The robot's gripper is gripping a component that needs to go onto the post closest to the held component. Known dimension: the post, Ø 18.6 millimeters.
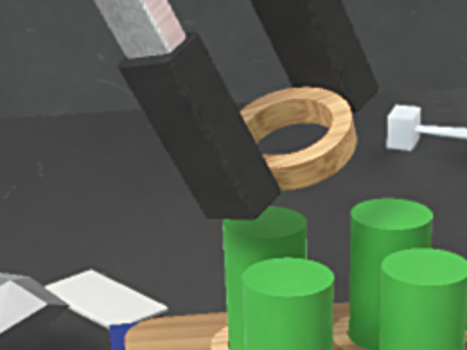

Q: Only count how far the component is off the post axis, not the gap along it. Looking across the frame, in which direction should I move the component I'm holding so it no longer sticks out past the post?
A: To the left.

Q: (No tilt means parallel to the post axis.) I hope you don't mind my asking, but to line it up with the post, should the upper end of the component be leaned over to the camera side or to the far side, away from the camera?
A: Far side

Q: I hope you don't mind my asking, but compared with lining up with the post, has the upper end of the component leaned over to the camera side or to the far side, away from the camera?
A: Camera side

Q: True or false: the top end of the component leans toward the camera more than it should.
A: True

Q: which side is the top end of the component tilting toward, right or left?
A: left

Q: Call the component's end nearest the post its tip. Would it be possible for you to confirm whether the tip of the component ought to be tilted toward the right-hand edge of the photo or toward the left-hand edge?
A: It ought to be tilted toward the left-hand edge.
